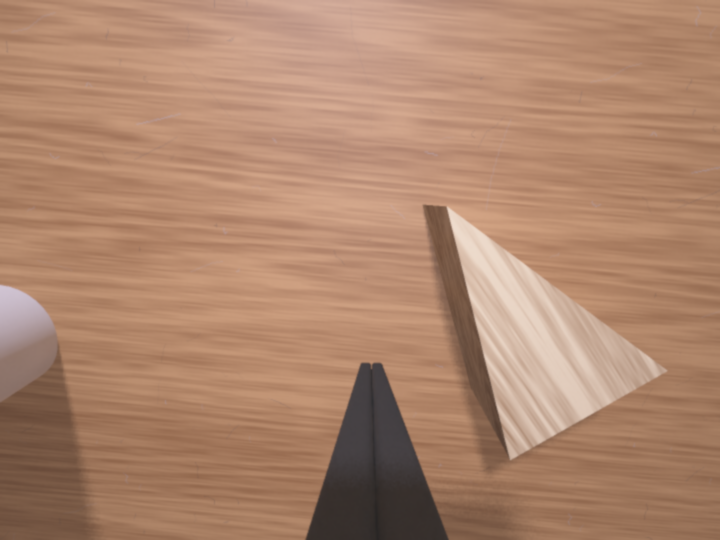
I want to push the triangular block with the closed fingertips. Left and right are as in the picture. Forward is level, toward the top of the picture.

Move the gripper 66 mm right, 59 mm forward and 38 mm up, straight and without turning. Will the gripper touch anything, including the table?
Yes.
